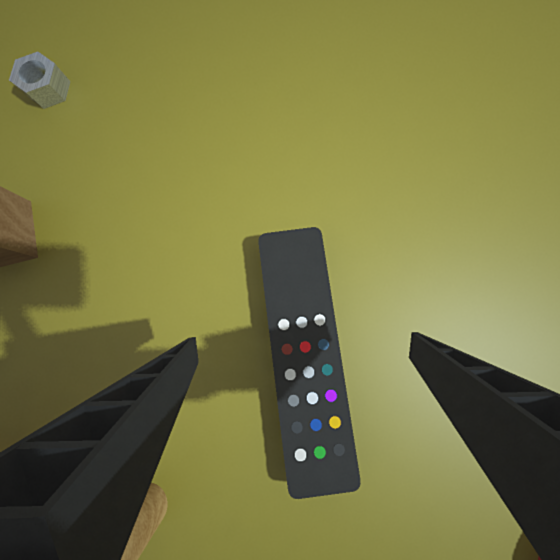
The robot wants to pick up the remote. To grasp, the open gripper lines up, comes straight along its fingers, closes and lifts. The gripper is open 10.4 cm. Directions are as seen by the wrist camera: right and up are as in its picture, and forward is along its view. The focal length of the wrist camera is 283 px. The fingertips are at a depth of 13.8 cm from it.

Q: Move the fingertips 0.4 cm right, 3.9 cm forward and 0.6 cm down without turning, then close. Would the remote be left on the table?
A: Yes.

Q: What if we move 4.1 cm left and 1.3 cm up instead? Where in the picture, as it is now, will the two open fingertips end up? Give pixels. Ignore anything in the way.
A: [113, 323] and [325, 318]

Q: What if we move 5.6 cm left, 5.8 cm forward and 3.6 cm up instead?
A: [140, 277] and [290, 274]

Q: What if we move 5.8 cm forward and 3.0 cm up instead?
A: [221, 285] and [371, 282]

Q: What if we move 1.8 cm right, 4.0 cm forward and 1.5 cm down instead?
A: [243, 358] and [408, 354]
